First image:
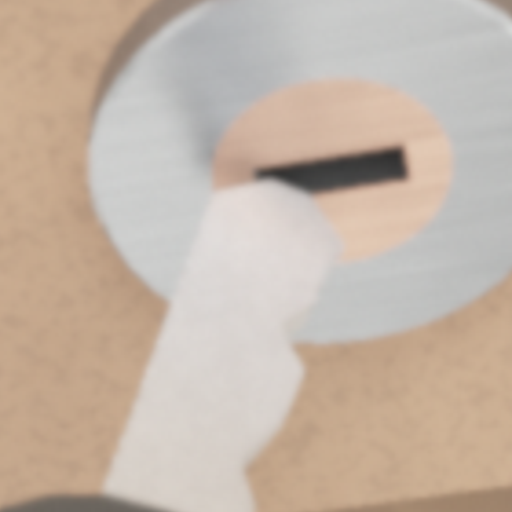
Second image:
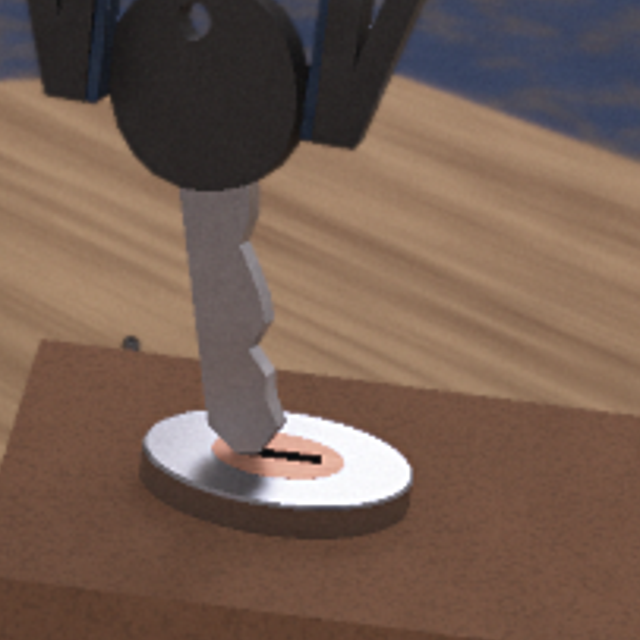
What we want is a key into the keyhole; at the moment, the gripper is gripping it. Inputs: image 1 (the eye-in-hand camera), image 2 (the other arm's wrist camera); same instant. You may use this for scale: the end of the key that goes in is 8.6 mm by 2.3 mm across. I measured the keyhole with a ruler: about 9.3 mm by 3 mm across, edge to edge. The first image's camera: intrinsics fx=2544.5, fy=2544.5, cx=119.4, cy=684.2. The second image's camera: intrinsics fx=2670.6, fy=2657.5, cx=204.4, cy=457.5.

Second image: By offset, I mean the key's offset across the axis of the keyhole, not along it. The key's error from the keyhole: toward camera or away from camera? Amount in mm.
Toward camera, 1 mm.
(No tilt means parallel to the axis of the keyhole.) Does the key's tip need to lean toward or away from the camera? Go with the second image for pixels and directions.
It needs to lean away from the camera.
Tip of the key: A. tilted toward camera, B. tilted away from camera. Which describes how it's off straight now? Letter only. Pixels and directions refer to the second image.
A
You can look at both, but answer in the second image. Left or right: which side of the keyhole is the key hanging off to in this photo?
left
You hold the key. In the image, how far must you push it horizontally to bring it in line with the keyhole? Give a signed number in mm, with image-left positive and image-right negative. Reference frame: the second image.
-3 mm
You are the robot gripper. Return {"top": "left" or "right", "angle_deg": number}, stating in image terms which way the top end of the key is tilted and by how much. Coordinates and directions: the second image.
{"top": "left", "angle_deg": 14.1}
